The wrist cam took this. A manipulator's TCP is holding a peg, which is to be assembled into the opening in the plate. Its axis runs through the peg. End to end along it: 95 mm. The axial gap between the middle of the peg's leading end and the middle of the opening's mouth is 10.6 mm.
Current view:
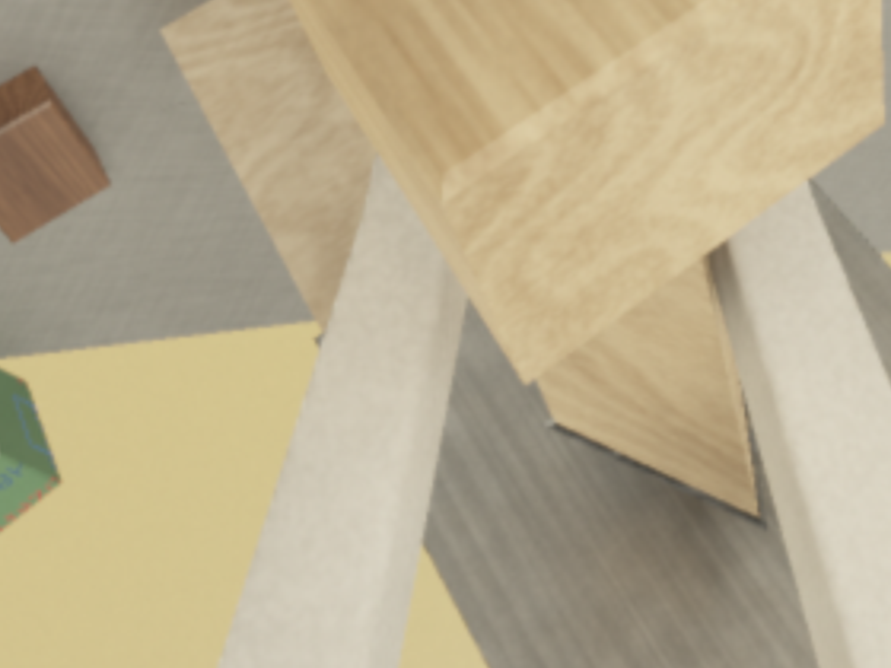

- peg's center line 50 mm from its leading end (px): [618, 193]
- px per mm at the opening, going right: 8.1
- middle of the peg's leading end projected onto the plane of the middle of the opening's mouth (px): [689, 440]
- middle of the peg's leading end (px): [679, 406]
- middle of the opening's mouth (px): [679, 408]
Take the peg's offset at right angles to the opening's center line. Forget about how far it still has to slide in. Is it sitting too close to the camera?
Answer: Yes
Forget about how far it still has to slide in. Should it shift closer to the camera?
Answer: No
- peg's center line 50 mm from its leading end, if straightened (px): [618, 193]
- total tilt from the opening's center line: 0°
